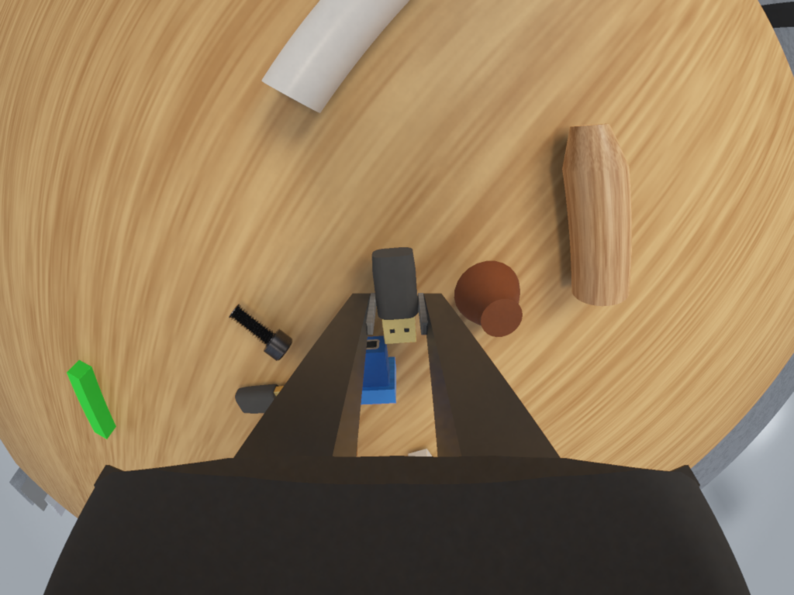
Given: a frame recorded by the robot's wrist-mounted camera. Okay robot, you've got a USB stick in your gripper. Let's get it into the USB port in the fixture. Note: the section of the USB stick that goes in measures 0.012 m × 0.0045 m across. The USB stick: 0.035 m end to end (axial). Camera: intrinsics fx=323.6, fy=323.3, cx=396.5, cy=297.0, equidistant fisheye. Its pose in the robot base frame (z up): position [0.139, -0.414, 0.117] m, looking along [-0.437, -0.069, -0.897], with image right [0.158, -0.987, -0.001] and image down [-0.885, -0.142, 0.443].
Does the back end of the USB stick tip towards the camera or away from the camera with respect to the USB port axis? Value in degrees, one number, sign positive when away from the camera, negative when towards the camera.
0

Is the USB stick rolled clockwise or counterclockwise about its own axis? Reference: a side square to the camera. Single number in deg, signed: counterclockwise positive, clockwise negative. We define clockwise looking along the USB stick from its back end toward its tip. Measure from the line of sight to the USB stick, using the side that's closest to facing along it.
-2

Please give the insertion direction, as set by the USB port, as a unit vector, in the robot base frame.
[-0.97, -0.24, 0.00]

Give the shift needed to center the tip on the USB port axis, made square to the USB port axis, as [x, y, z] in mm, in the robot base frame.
[-3.7, 15.0, -0.1]

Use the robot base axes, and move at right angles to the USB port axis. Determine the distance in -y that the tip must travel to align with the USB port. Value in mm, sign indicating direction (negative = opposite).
-15

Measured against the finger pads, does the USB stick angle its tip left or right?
right

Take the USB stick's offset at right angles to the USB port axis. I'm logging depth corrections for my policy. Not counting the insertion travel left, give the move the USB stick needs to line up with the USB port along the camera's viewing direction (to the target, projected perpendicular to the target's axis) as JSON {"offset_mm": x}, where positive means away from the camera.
{"offset_mm": 2}

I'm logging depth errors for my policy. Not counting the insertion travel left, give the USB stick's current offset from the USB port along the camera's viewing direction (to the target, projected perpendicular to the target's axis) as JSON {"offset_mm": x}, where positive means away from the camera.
{"offset_mm": -2}

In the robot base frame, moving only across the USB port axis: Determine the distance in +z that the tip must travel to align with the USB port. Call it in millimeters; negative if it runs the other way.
0

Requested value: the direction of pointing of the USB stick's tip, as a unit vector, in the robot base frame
[-0.97, -0.24, 0.00]
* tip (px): (400, 340)
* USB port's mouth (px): (361, 345)
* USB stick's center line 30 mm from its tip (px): (393, 266)
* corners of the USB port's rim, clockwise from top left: (346, 342), (377, 340), (376, 347), (345, 349)
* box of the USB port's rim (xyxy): [345, 340, 377, 349]
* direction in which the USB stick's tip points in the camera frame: [0.08, 0.89, 0.44]
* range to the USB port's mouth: 12.6 cm
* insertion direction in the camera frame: [0.08, 0.89, 0.44]
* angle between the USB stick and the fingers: 91°
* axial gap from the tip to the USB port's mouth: 1 mm
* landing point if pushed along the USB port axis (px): (400, 342)
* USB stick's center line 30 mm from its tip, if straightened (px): (393, 266)
